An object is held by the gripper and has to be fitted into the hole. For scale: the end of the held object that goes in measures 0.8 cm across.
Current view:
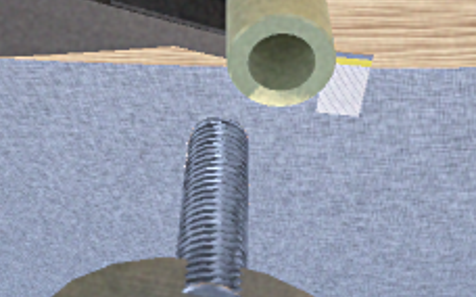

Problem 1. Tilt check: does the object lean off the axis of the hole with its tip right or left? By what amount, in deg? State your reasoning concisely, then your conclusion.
Tip at (218, 141)
20 mm back along its center line: (212, 238)
If it were straight, that would be at (216, 246)
The difference has a component of 3.9 px left
At about 9.03 px/mm, that's 3.9 / 9.03 = 0.4 mm
Its tail end leans asin(0.4 / 20) = 1° that way, so its tip points right
Answer: right, 1°
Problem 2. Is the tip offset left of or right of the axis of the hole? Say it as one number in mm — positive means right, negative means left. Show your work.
Tip at (218, 141), hole at (281, 62)
Gap along the axis ≈ 10.9 mm
Pushed straight in, it lands at (219, 94)
Its miss has a component of 63.2 px left
Scale that way ≈ 7.44 px/mm
Offset = 63.2 / 7.44 = 8.5 mm
Answer: -8.5
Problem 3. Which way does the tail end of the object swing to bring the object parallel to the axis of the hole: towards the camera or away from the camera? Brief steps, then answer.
Tip at (218, 141)
20 mm back along its center line: (212, 238)
If it were straight, that would be at (216, 246)
The difference has a component of 7.1 px towards the camera
At about 6.59 px/mm, that's 7.1 / 6.59 = 1.1 mm
Its tail end leans asin(1.1 / 20) = 3° that way, so its tip points away from the camera
Answer: away
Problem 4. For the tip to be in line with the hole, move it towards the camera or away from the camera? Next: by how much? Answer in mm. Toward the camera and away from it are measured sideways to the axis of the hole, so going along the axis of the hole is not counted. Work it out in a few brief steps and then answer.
Tip at (218, 141), hole at (281, 62)
Gap along the axis ≈ 10.9 mm
Pushed straight in, it lands at (219, 94)
Its miss has a component of 29.4 px away from the camera
Scale that way ≈ 6.2 px/mm
Offset = 29.4 / 6.2 = 4.7 mm
Answer: towards, 4.7 mm
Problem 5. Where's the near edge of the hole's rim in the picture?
(281, 33)
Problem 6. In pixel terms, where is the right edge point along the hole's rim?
(315, 61)
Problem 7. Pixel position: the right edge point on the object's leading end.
(249, 140)
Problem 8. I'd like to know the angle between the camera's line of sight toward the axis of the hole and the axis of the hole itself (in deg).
32°
